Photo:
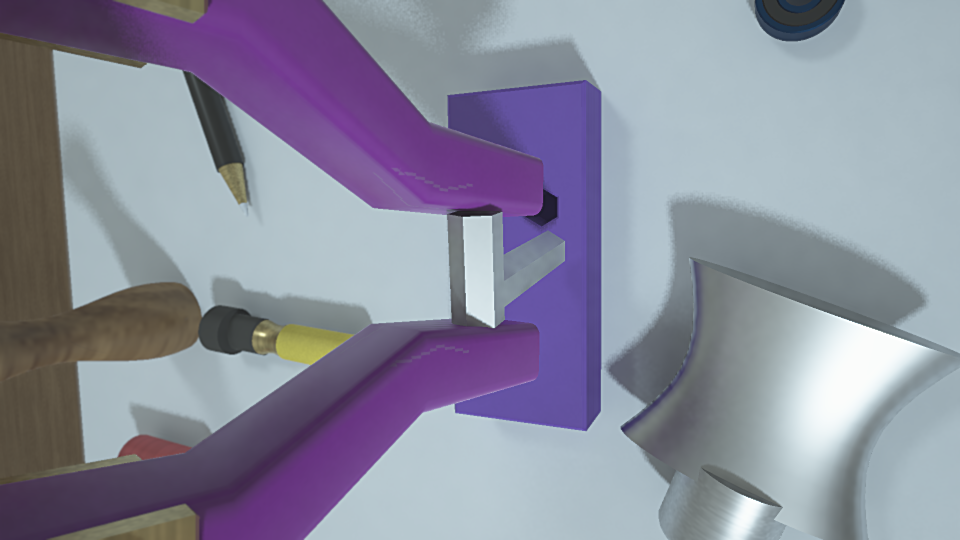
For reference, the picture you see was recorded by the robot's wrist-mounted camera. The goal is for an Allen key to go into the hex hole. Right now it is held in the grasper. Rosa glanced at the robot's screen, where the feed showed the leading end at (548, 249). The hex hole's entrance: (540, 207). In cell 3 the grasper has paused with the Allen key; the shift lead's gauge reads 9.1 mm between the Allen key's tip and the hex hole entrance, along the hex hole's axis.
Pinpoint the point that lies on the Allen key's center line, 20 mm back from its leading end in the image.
(516, 270)

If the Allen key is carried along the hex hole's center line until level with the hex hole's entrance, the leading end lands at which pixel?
(561, 246)

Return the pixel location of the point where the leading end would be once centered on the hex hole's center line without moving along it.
(527, 207)

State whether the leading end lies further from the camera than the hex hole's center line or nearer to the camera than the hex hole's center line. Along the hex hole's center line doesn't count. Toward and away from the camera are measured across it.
nearer

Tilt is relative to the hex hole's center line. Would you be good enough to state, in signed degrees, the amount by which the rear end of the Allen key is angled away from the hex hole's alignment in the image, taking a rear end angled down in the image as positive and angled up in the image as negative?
+7°

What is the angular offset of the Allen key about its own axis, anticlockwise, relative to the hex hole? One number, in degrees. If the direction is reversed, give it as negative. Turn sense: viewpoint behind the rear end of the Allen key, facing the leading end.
-3

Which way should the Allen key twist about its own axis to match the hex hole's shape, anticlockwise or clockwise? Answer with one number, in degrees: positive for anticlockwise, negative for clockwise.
3

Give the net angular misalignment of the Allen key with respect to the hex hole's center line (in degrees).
7 deg
